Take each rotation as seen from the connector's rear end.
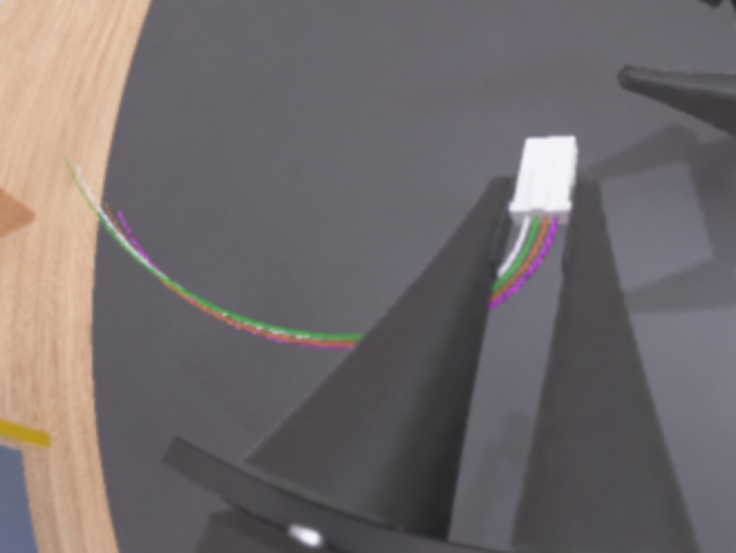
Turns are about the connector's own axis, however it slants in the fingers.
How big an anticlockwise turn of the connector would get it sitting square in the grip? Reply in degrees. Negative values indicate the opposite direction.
-5.4
